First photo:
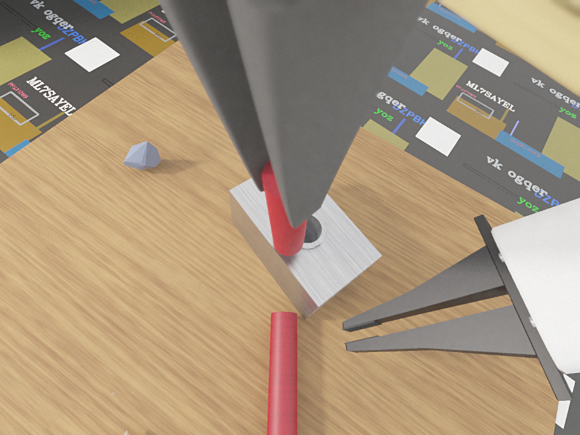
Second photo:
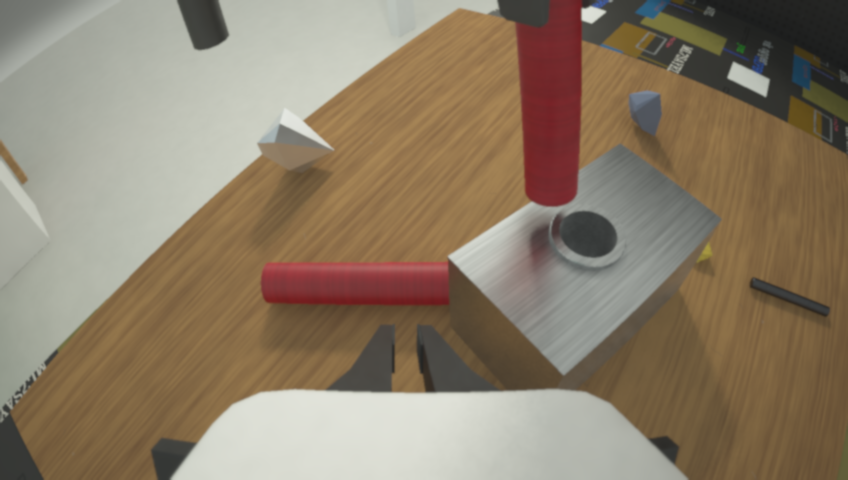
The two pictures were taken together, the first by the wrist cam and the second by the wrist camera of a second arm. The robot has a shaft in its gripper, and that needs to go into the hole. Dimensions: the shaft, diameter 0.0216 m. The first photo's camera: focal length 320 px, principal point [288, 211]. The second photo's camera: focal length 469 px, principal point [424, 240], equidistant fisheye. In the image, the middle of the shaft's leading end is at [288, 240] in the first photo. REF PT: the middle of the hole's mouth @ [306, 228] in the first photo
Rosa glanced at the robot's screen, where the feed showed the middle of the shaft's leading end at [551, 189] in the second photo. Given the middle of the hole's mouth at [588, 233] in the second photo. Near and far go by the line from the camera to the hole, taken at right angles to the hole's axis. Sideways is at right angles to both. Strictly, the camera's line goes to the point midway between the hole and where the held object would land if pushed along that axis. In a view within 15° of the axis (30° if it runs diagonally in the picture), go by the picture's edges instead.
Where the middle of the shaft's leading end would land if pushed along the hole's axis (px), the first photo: [286, 246]

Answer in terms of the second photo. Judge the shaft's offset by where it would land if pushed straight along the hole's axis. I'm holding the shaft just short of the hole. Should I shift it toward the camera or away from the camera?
I should shift it toward the camera.

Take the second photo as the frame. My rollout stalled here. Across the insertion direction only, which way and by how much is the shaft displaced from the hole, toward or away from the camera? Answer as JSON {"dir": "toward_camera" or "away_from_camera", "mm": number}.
{"dir": "away_from_camera", "mm": 8.4}
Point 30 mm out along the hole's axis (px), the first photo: [313, 210]
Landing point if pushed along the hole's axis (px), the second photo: [547, 206]
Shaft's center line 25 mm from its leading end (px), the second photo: [551, 137]

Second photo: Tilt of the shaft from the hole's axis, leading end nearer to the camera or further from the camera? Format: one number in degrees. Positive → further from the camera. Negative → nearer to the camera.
-4

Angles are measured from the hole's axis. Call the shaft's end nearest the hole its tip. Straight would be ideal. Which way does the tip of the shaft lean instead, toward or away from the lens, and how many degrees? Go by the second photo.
Toward the lens, 4°
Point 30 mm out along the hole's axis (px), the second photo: [605, 180]
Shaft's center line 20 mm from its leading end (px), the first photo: [288, 232]

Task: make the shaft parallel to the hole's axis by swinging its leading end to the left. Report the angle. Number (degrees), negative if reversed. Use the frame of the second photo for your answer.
8

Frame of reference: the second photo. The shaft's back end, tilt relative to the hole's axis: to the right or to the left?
Left
